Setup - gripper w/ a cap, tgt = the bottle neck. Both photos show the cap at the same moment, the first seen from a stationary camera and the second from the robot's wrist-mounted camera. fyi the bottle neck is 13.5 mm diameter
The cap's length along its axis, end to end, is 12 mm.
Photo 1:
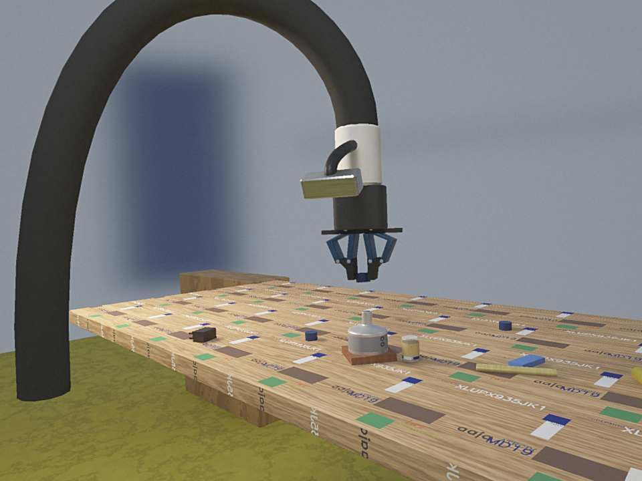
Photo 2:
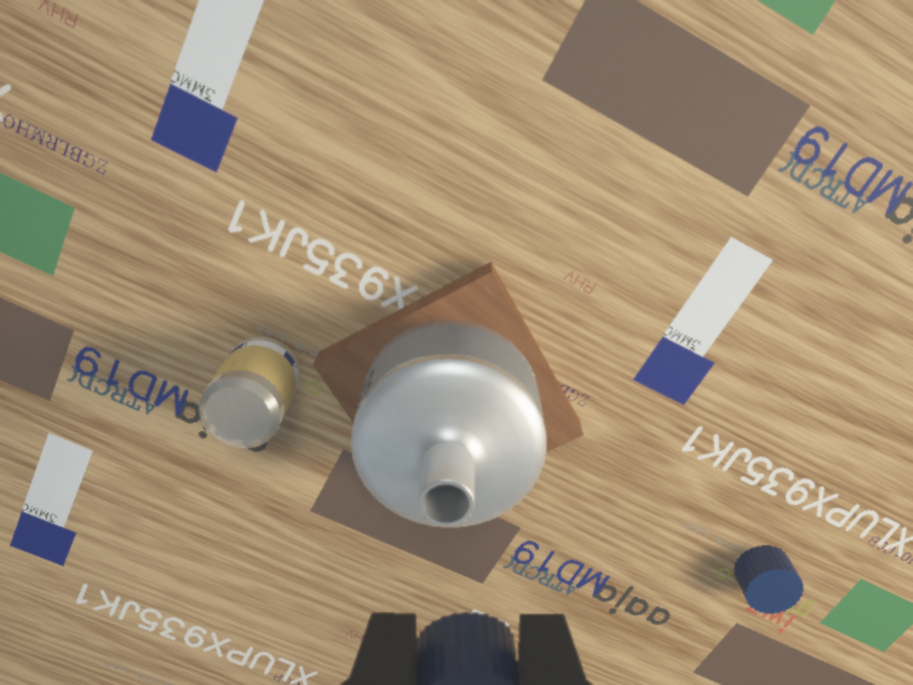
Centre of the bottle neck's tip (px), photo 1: (366, 311)
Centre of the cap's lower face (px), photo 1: (363, 282)
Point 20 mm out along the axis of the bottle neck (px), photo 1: (366, 296)
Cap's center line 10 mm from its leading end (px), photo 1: (362, 274)
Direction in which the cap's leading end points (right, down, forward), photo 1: [0.05, 0.99, -0.13]
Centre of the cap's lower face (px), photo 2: (465, 643)
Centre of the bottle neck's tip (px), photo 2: (446, 503)
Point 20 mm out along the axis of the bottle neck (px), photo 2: (443, 559)
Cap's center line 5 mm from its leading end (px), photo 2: (466, 667)
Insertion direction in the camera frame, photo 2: [0.01, -0.41, 0.91]
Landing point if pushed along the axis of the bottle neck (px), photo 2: (465, 521)
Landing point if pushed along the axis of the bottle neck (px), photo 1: (364, 310)
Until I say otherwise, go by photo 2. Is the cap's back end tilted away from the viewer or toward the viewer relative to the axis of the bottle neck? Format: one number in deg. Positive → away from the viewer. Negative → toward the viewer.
9
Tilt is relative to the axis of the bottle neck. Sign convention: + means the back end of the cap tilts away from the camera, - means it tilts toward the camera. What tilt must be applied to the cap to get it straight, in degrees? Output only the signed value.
-9
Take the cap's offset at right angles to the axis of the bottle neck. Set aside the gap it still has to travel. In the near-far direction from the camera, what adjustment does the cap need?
Move it nearer the camera.
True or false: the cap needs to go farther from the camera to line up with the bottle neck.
False
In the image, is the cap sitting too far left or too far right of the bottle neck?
Right
